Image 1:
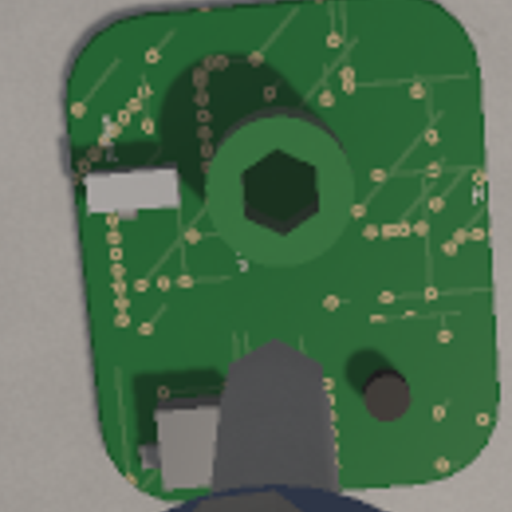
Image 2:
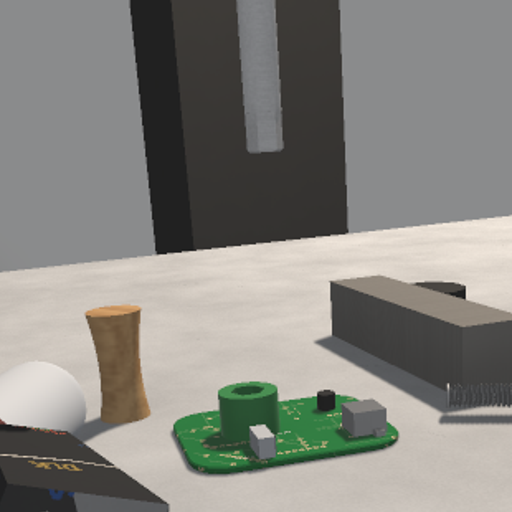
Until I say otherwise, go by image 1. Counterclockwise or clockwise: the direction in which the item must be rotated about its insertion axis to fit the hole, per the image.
counterclockwise
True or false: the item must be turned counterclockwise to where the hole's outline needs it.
True
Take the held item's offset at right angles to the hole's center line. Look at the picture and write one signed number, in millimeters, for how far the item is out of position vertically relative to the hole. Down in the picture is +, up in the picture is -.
+9.7 mm
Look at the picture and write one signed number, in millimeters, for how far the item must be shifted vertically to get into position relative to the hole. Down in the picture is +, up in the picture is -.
-9.7 mm
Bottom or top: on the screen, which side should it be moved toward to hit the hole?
top
